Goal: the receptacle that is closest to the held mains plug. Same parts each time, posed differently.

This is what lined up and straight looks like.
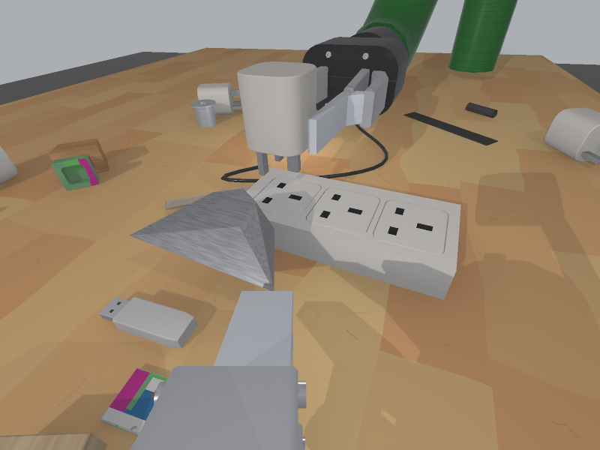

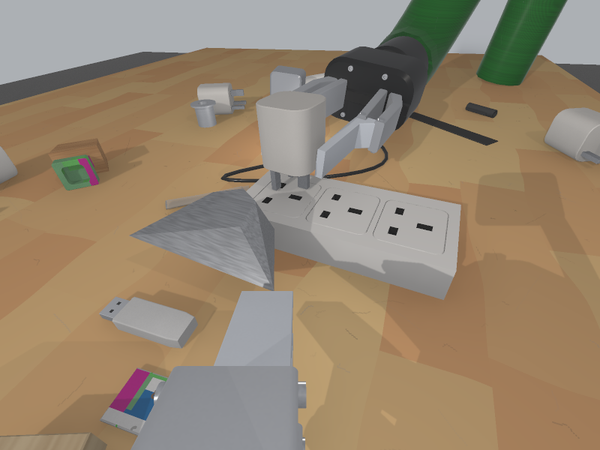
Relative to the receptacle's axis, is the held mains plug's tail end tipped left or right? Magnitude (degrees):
Left, 0.1 degrees
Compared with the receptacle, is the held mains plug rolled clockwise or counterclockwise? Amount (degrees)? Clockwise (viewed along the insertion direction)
Clockwise, 6.2 degrees
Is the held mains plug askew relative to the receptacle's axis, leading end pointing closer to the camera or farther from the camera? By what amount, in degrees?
Closer, 0.2 degrees
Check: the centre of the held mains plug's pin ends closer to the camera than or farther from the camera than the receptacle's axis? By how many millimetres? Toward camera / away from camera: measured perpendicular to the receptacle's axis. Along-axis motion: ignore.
Farther, 11.9 mm
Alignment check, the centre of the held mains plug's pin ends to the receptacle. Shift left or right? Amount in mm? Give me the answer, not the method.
Left, 7.2 mm
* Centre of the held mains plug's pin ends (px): (295, 185)
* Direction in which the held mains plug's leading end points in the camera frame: [0.03, 0.78, 0.62]
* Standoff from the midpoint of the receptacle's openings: 1.1 mm

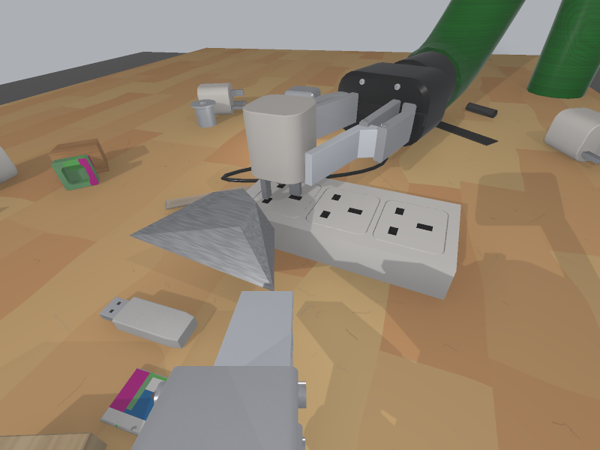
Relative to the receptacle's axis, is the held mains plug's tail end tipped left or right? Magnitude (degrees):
0.0 degrees
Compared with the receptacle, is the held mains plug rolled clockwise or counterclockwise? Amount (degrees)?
0.0 degrees
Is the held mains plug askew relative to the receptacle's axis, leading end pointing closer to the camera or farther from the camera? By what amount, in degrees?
Farther, 0.1 degrees
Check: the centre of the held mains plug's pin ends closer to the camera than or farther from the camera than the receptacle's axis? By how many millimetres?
Farther, 0.2 mm
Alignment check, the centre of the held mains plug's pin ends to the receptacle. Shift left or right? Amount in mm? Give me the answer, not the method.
Left, 0.2 mm
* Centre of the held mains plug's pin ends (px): (286, 192)
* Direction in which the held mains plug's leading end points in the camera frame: [0.03, 0.78, 0.62]
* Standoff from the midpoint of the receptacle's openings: 2.3 mm

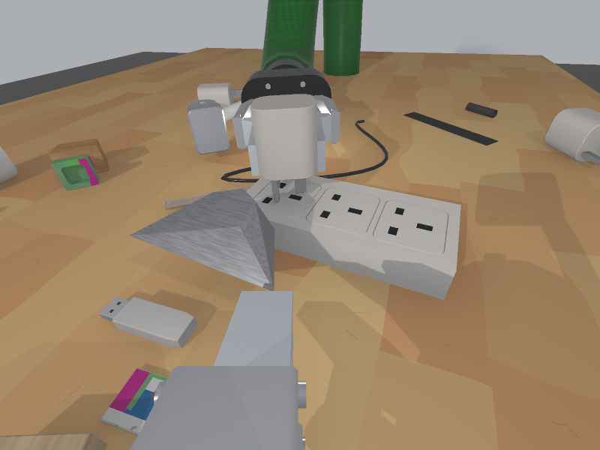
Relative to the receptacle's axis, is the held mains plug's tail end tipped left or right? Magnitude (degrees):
Left, 0.8 degrees
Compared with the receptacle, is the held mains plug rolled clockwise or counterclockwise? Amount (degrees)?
Counterclockwise, 27.2 degrees
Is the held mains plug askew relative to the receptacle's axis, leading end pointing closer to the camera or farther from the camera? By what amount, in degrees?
Closer, 3.6 degrees
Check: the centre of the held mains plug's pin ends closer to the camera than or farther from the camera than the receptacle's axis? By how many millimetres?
Closer, 1.8 mm
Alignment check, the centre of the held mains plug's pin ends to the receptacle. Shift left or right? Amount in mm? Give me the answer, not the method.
Left, 3.2 mm
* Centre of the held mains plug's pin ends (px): (290, 192)
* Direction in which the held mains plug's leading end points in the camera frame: [0.05, 0.82, 0.57]
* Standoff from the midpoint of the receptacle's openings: 3.3 mm

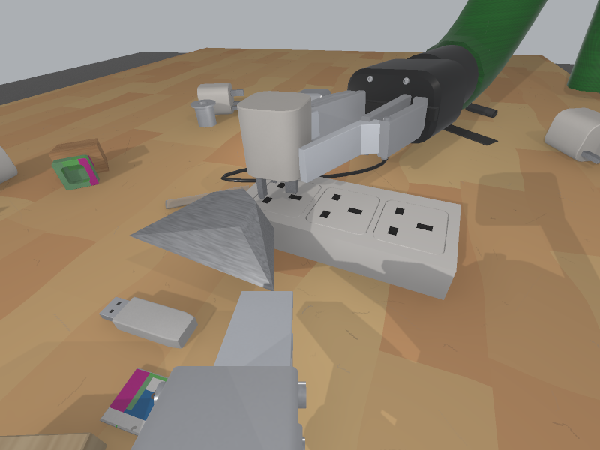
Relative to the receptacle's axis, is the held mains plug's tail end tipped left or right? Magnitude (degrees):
0.0 degrees
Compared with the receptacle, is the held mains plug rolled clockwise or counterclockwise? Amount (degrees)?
Counterclockwise, 5.6 degrees
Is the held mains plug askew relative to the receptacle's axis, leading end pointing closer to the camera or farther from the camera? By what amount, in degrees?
0.0 degrees
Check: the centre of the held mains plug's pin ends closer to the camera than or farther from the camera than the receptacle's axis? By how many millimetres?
Closer, 1.9 mm
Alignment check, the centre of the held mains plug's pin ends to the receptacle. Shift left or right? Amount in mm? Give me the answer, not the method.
Right, 2.7 mm
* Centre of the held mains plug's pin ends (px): (282, 190)
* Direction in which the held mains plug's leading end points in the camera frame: [0.03, 0.78, 0.62]
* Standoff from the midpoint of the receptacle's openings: 5.2 mm

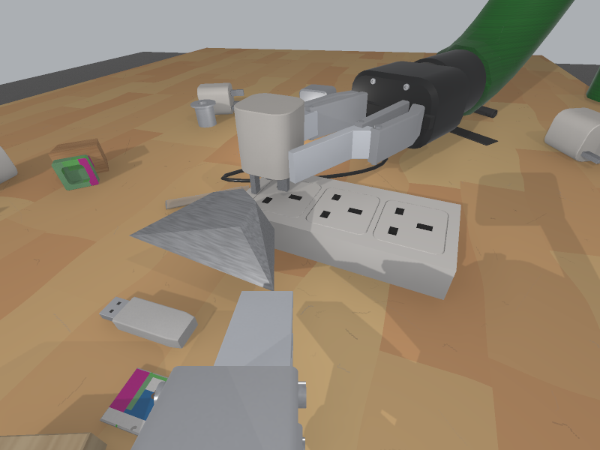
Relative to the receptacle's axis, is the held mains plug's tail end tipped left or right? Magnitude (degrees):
Right, 2.1 degrees
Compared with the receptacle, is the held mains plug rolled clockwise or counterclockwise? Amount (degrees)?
Counterclockwise, 1.7 degrees
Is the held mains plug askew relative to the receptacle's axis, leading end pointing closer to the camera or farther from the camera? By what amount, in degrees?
Farther, 1.1 degrees
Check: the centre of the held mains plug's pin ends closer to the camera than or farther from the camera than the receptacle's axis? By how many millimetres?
Farther, 10.7 mm
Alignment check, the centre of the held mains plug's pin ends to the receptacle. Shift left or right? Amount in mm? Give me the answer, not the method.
Right, 8.1 mm
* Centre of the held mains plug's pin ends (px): (274, 187)
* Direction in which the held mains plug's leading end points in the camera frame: [-0.01, 0.77, 0.63]
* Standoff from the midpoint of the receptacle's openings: 0.6 mm

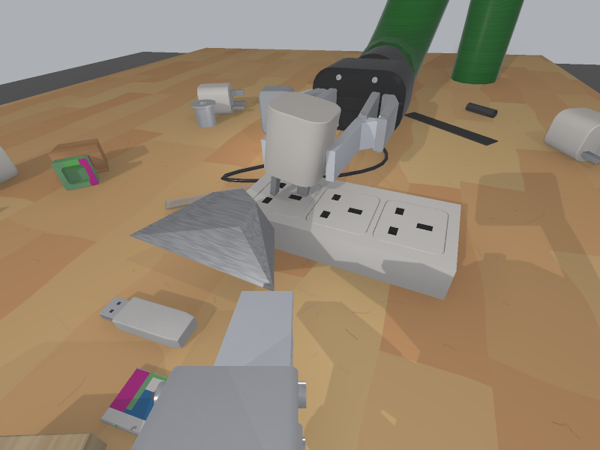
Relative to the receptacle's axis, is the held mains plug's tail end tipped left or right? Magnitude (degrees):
Right, 9.1 degrees
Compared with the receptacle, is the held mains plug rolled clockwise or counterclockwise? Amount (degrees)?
0.0 degrees
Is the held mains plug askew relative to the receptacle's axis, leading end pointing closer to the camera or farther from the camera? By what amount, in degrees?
Farther, 5.0 degrees
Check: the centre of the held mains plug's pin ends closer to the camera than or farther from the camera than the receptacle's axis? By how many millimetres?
Farther, 1.7 mm
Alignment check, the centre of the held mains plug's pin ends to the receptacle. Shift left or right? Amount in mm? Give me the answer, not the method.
Left, 5.3 mm
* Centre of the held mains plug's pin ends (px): (293, 190)
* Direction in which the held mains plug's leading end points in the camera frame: [-0.13, 0.73, 0.68]
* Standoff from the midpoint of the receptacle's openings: 2.6 mm
